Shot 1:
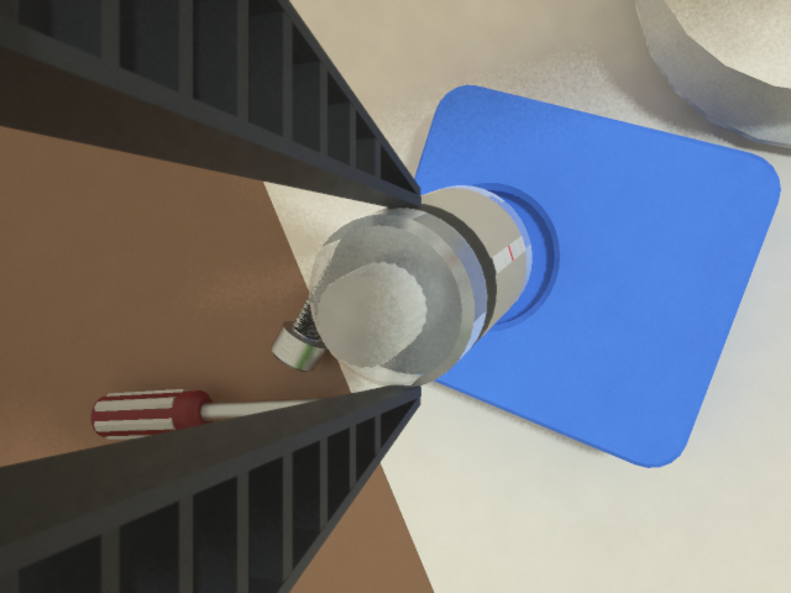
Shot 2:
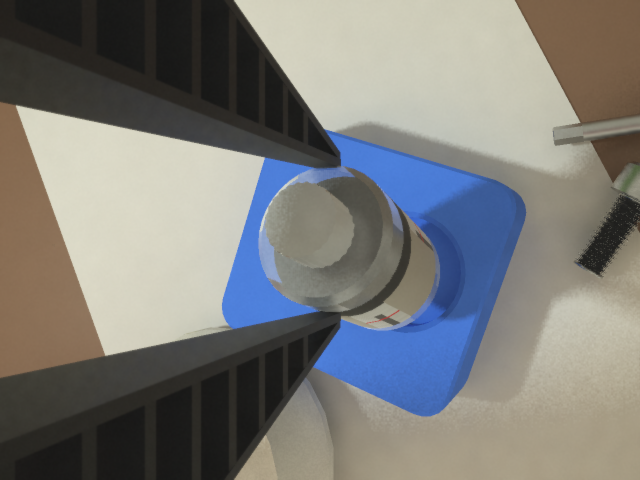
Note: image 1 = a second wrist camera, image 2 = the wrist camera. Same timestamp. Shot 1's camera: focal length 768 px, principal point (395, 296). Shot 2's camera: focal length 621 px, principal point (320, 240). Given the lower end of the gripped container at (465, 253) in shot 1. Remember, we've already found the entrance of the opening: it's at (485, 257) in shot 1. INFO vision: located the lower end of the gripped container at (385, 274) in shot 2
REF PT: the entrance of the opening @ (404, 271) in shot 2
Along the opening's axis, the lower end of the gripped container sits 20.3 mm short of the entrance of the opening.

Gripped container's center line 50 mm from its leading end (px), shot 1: (394, 299)
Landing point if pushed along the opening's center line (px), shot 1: (487, 257)
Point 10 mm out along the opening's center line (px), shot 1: (474, 255)
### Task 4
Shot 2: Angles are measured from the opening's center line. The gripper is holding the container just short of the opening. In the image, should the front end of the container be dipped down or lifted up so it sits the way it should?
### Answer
up
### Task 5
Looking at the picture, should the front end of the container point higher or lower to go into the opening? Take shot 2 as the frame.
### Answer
higher
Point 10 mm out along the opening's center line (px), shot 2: (396, 273)
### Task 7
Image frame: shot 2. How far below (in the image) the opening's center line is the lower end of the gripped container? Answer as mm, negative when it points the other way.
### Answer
-0.1
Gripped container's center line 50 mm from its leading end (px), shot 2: (327, 237)
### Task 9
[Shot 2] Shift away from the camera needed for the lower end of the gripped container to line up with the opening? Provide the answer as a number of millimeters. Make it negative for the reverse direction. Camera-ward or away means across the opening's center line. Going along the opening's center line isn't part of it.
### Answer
-0.6
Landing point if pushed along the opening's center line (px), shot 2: (402, 271)
